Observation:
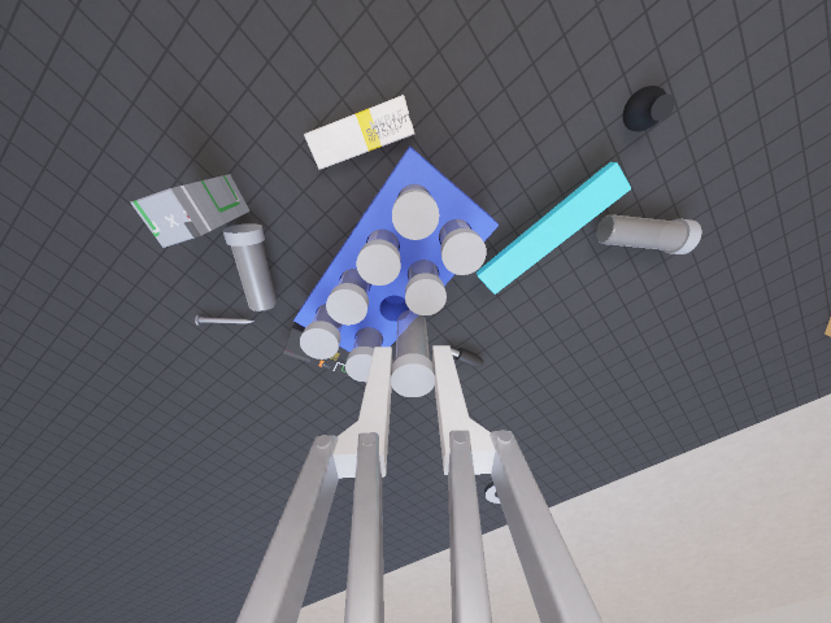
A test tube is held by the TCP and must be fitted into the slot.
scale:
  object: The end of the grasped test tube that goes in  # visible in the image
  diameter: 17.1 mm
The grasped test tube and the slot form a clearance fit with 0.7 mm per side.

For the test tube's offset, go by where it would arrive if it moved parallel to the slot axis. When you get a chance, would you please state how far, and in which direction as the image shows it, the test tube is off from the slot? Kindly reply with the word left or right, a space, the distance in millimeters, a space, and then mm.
right 11 mm
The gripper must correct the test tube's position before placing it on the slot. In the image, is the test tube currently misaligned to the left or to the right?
To the right
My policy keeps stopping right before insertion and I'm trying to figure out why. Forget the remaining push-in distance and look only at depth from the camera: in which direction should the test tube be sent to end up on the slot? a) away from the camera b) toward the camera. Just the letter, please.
b
